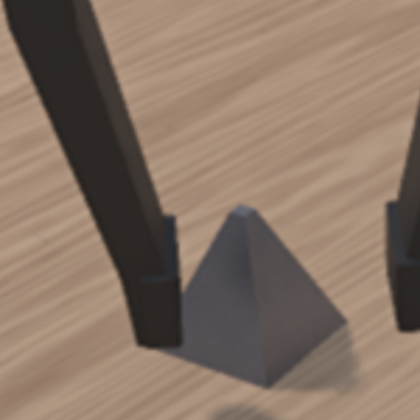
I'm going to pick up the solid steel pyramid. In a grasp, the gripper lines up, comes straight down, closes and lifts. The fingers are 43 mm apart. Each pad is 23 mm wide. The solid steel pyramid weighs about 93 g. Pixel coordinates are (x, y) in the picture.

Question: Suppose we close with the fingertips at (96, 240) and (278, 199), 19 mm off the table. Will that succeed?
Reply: No.
